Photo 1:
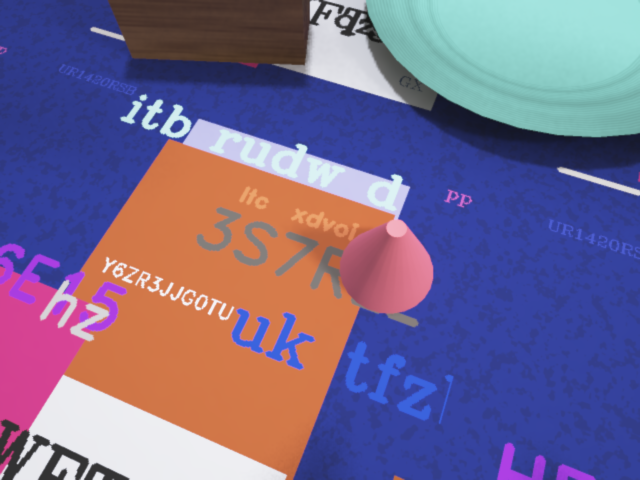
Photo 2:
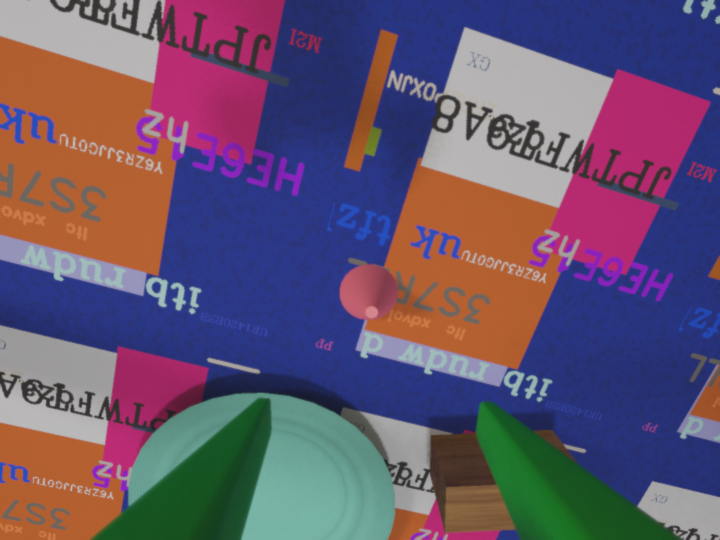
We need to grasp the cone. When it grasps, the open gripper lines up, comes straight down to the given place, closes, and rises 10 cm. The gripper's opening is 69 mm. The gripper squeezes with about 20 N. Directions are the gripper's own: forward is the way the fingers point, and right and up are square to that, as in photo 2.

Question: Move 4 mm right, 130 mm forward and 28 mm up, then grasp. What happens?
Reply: The fingers miss it, and close on air.

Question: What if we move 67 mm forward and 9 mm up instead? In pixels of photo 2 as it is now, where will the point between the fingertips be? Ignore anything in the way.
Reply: (368, 315)

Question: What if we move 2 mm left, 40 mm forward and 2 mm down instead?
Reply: (364, 362)

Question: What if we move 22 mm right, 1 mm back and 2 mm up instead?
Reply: (441, 413)

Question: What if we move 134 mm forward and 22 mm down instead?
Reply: (362, 320)
